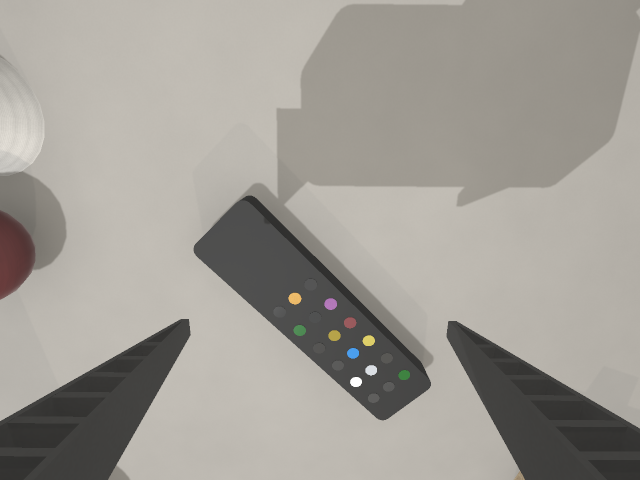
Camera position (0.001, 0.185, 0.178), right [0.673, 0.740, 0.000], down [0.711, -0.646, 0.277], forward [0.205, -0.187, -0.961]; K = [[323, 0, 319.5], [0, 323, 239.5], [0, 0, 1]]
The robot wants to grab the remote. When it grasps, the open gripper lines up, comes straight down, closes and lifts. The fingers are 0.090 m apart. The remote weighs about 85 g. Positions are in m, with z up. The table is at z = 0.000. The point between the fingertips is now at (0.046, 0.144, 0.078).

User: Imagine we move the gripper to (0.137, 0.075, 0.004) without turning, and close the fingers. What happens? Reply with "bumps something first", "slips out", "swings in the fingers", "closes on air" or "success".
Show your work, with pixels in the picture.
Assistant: Open fingertips: (268, 418) and (402, 418)
Their height above the table: 0.004 m
Way in: clear.
Between the pads: nothing. They close 0.008 m to the side of it.
Answer: closes on air

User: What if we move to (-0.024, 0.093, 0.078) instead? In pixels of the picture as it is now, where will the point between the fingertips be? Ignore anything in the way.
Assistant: (65, 280)

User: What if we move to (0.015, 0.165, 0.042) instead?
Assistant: (307, 204)

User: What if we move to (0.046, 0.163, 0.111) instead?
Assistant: (377, 353)

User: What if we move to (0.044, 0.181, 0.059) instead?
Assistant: (386, 238)
